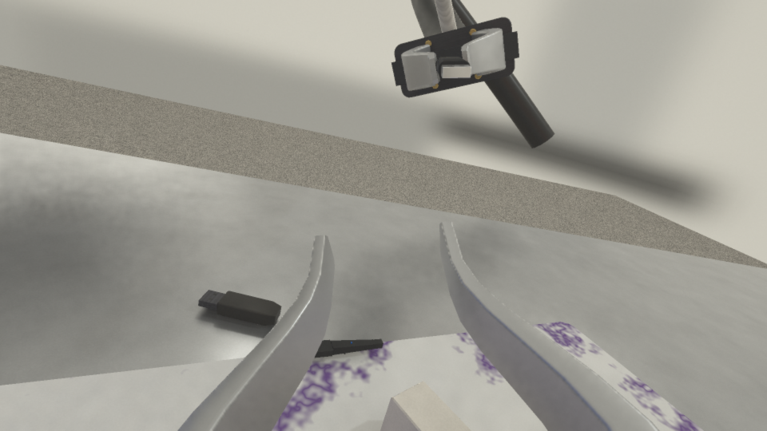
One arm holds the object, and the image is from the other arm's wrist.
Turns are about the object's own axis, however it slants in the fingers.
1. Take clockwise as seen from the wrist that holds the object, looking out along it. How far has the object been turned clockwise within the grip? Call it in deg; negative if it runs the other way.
-12
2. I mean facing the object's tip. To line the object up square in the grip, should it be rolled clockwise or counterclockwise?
counterclockwise
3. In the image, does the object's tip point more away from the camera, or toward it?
toward
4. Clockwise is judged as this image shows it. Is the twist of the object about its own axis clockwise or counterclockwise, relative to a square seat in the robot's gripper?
clockwise
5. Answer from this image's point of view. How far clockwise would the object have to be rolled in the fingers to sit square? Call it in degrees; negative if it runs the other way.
-12
